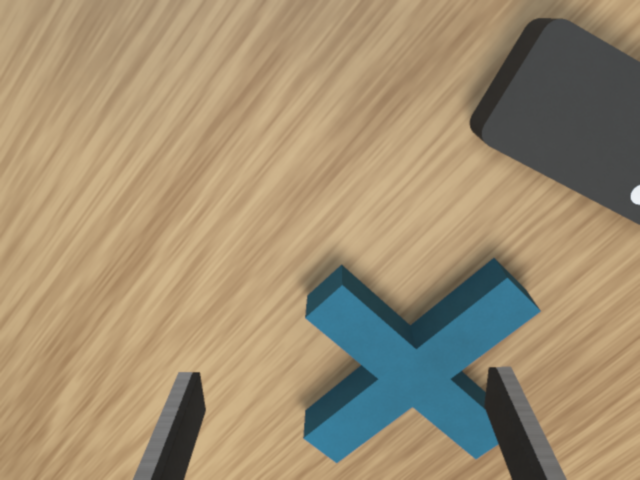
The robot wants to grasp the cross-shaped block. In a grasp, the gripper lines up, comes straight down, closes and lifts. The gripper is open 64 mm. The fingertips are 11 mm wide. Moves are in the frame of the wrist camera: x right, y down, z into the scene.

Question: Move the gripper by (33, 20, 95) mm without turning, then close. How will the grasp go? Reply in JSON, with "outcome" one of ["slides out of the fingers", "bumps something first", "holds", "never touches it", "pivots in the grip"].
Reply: {"outcome": "holds"}
